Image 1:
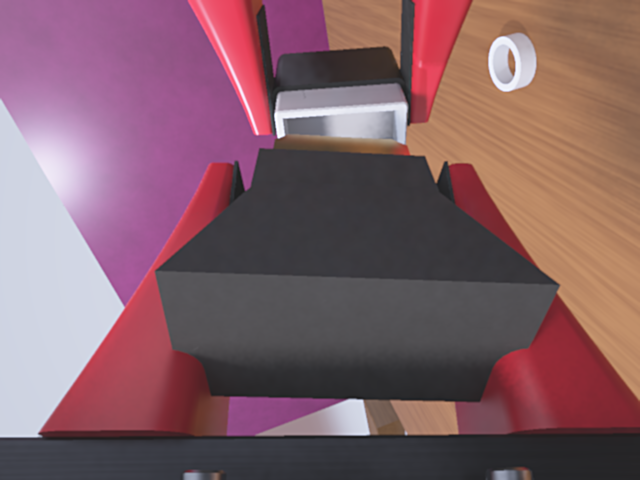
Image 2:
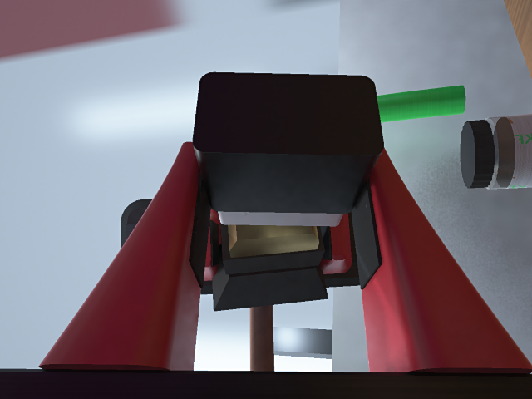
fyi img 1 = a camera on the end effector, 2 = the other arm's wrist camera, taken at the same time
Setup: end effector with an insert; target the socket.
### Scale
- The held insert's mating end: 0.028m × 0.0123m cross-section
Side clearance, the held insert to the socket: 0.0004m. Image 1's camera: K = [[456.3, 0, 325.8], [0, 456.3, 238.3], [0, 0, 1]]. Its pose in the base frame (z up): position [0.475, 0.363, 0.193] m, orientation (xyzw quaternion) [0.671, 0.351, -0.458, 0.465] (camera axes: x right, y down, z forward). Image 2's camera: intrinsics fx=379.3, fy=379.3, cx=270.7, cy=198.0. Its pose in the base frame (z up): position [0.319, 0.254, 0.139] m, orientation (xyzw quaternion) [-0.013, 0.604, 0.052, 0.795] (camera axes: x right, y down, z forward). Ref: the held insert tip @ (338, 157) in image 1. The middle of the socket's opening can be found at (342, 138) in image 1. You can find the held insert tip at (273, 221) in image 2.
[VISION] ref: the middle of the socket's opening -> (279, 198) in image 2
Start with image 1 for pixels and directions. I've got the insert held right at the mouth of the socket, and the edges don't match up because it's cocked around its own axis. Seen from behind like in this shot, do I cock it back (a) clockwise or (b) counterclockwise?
b
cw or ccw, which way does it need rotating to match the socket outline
ccw
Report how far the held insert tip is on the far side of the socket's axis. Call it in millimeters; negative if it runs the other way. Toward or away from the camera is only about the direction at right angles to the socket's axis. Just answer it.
-1.8
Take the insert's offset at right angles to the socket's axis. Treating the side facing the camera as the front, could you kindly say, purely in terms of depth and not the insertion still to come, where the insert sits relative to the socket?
In front of it
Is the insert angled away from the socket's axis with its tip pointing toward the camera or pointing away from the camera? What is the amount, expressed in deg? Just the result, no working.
3 degrees away
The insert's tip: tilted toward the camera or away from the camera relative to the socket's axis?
away
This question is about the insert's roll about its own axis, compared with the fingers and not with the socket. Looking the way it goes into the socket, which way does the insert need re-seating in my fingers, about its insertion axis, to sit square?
Counterclockwise
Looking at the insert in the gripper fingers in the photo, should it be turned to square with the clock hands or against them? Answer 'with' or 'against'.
against
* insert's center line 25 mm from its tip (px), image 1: (343, 220)
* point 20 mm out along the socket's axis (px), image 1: (347, 182)
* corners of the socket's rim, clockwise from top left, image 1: (282, 118), (401, 109), (398, 157), (288, 164)
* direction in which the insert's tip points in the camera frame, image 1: [-0.01, -0.61, 0.79]
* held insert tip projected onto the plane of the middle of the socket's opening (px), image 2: (274, 204)
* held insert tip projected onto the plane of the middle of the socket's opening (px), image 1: (336, 132)
